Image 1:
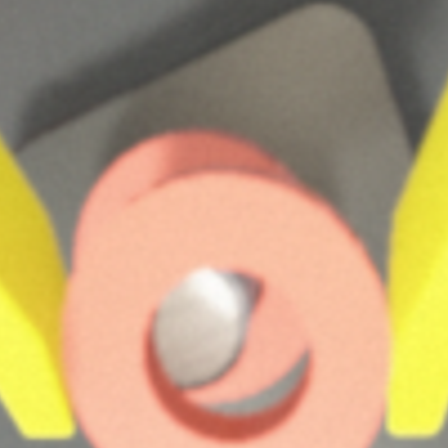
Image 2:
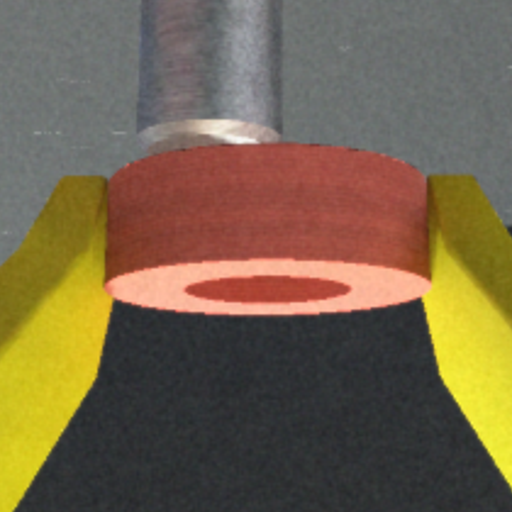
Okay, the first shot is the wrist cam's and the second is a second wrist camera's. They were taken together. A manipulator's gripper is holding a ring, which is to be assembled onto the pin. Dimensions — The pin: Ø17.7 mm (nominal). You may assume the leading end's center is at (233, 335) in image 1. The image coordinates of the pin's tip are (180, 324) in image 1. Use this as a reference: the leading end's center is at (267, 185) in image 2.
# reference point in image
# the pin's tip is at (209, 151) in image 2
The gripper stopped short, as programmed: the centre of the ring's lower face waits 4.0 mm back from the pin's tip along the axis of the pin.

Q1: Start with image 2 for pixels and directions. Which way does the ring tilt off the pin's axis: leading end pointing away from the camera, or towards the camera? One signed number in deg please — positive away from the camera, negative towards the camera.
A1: 0
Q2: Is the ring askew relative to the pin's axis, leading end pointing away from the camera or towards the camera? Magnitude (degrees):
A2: 0 deg
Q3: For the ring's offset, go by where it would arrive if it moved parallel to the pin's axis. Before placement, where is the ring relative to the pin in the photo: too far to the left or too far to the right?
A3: It's too far to the right.
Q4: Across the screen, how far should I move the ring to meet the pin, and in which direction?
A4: 7.0 mm to the left
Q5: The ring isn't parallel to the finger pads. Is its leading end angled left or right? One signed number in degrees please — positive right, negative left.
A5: 0
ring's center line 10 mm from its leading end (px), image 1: (229, 354)
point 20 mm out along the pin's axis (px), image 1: (163, 362)
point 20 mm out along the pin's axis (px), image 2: (206, 321)
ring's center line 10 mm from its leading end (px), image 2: (267, 269)
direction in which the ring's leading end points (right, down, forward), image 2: [-0.01, -0.92, 0.38]
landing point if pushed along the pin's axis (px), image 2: (267, 152)
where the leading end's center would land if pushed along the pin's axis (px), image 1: (235, 328)
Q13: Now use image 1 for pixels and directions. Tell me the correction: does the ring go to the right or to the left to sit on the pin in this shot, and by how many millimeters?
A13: To the left, 7.0 millimeters
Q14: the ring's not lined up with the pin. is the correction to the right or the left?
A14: to the left
